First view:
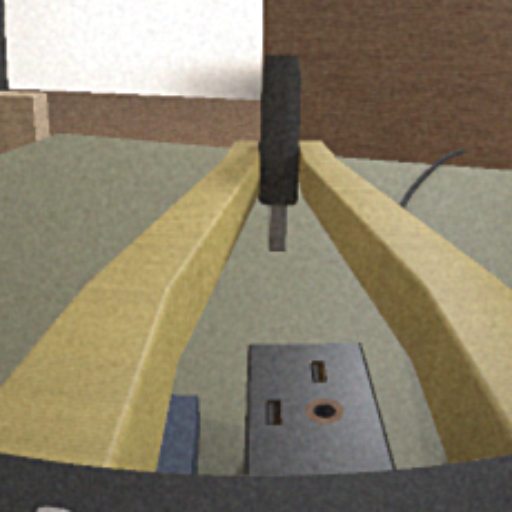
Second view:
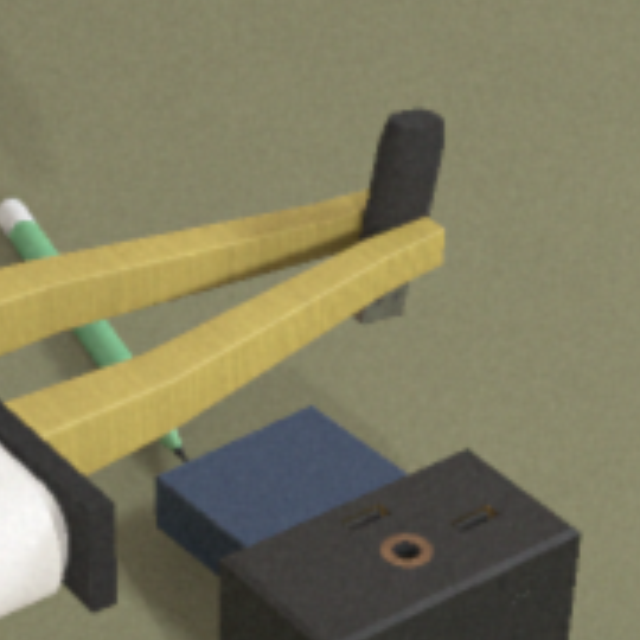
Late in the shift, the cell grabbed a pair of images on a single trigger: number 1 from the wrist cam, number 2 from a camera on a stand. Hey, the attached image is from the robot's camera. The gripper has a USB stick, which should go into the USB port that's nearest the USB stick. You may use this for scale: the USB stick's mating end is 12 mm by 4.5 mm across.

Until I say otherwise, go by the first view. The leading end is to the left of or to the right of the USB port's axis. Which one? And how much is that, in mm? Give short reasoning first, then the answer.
Leading end at (276, 245), USB port at (273, 412)
Gap along the axis ≈ 57.8 mm
Pushed straight in, it lands at (274, 411)
Its miss has a component of 0.3 px right
Scale that way ≈ 3.25 px/mm
Offset = 0.3 / 3.25 = 0.1 mm
So: Right, 0.1 mm
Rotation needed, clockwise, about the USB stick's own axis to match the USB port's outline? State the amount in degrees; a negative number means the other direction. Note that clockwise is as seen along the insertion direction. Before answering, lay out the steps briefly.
Across its leading end, its midline runs from (267, 245) to (285, 245)
Matched to the USB port, that would run from (267, 245) to (285, 245)
So it's rolled about 0°
So: 0
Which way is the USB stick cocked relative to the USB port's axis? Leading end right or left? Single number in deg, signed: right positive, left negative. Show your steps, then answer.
Leading end at (276, 245)
30 mm back along its center line: (279, 131)
If it were straight, that would be at (277, 134)
The difference has a component of 1.7 px right
At about 3.98 px/mm, that's 1.7 / 3.98 = 0.4 mm
Its top leans asin(0.4 / 30) = 1° that way, so its leading end points left
So: -1
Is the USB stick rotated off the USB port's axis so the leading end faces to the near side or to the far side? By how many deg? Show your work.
If it were straight, the USB stick would be seen about 66° from end-on
It's seen about 74° from end-on
Its top leans 74 - 66 = 8° to the far side, so its leading end points to the near side
So: Near side, 8 degrees
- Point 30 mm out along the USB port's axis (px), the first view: (274, 333)
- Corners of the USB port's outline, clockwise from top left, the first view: (265, 399), (281, 399), (282, 425), (265, 425)
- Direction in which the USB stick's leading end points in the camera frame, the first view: [-0.02, 1.00, 0.07]
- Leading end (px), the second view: (376, 315)
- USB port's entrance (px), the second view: (365, 517)
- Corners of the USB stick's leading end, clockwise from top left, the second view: (350, 316), (390, 306), (402, 315), (362, 325)
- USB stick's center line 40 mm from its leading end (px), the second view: (408, 156)
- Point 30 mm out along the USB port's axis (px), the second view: (370, 415)
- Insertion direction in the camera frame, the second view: [-0.03, 0.81, 0.58]
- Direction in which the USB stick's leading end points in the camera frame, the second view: [-0.16, 0.84, 0.51]
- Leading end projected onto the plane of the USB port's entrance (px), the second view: (366, 517)
